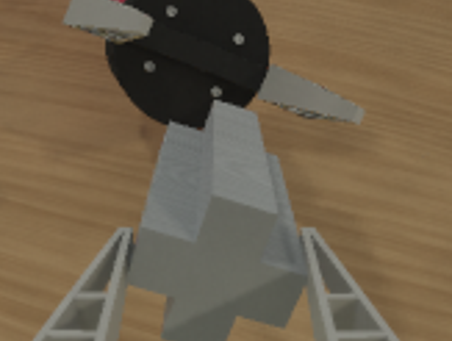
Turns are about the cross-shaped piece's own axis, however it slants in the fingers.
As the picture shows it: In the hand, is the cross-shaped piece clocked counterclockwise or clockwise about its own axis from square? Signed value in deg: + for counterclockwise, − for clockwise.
-18
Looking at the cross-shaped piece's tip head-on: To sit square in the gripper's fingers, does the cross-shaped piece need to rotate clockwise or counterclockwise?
clockwise
